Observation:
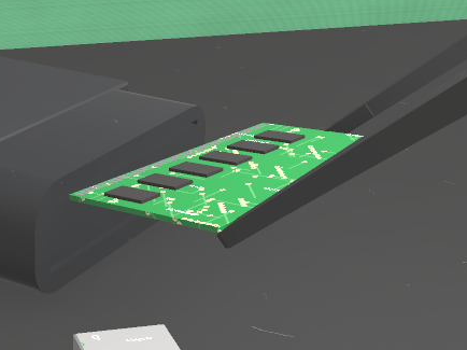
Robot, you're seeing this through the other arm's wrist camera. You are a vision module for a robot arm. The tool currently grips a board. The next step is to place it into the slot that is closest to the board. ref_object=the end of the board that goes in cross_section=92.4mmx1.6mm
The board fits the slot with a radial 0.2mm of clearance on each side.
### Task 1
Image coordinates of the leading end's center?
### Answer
x=174, y=157

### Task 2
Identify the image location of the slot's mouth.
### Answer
x=132, y=158

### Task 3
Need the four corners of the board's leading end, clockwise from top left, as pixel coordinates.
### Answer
x=74, y=192, x=258, y=124, x=258, y=128, x=74, y=197

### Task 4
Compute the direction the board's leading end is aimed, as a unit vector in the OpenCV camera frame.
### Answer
[-0.72, -0.17, 0.67]

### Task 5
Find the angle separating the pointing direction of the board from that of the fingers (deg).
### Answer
38

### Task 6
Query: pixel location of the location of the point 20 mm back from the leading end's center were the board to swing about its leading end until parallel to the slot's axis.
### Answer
x=232, y=171

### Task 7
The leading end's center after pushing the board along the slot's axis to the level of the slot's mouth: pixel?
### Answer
x=134, y=148

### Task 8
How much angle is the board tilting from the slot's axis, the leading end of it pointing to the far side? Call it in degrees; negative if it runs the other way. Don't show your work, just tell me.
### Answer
15

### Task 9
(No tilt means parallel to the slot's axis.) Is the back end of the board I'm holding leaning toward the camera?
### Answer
Yes.

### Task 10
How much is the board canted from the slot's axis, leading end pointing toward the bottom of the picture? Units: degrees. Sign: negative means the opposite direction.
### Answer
2

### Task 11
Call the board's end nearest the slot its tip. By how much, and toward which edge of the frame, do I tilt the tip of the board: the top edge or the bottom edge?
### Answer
2° toward the top edge
